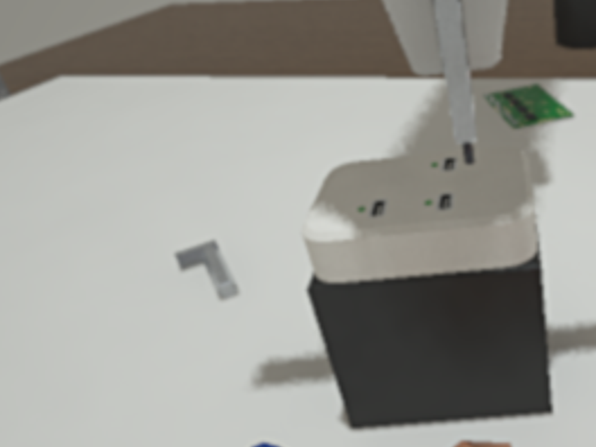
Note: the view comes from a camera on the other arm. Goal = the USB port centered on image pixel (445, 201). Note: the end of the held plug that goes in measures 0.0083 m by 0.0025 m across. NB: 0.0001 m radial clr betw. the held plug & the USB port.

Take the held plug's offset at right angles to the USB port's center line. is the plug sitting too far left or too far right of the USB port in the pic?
too far right
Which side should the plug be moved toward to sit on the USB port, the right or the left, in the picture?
left
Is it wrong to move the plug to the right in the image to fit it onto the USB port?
Yes
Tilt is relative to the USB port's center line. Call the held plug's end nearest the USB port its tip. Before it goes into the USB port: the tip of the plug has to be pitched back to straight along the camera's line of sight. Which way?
Toward the lens
